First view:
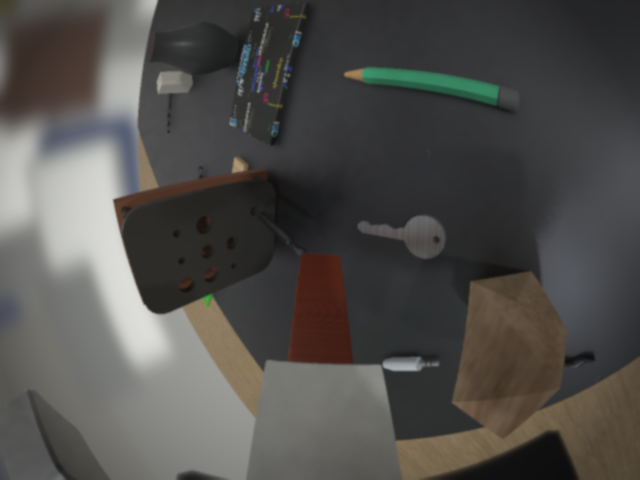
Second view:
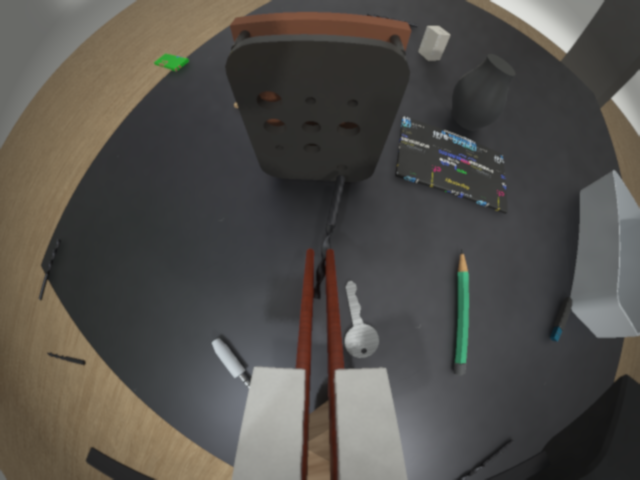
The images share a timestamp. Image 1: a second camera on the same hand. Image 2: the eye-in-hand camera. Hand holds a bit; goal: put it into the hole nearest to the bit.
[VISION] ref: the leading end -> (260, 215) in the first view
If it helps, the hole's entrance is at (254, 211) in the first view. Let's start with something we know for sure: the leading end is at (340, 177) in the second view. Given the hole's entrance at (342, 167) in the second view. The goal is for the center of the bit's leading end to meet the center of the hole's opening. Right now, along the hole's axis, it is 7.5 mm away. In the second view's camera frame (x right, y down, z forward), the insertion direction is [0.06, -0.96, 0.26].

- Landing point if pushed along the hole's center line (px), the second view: (341, 167)
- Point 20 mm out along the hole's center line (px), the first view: (271, 220)
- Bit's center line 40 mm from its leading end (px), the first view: (296, 247)
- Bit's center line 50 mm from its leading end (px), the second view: (325, 250)
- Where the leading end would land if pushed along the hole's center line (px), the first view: (254, 212)
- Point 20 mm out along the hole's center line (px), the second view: (341, 194)
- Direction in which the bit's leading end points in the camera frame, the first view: [-0.68, -0.53, 0.51]
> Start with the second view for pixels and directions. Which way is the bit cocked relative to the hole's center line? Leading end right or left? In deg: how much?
Right, 8°
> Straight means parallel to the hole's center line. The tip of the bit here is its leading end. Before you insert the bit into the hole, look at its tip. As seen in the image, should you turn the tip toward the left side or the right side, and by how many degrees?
The left side, 8 degrees
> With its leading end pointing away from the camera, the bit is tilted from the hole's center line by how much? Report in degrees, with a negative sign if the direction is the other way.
+4
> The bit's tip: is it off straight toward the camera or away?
Away, by 4°.
